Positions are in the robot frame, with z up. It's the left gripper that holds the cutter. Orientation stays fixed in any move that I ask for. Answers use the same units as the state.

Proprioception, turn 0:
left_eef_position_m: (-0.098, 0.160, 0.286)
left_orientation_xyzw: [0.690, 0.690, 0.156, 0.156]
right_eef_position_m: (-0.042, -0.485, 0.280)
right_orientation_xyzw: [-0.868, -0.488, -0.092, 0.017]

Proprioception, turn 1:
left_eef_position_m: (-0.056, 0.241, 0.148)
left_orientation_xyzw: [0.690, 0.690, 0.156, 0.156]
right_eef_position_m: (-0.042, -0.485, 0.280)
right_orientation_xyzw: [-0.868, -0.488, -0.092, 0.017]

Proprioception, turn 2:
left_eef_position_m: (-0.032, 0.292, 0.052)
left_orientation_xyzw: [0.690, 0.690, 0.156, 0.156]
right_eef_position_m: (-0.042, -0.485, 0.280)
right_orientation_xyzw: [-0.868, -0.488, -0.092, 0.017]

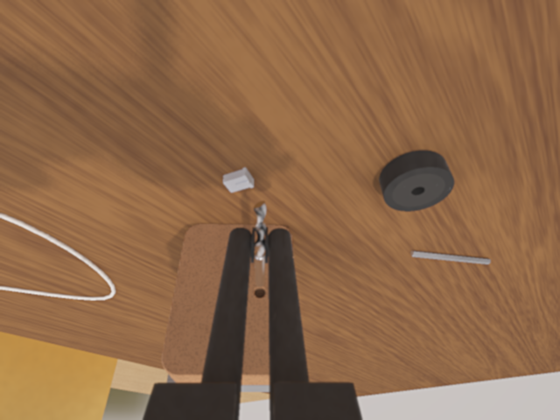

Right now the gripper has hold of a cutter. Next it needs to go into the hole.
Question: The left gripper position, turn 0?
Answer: (-0.098, 0.160, 0.286)

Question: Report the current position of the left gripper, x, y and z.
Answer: (-0.032, 0.292, 0.052)

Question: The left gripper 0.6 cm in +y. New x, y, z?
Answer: (-0.032, 0.298, 0.052)
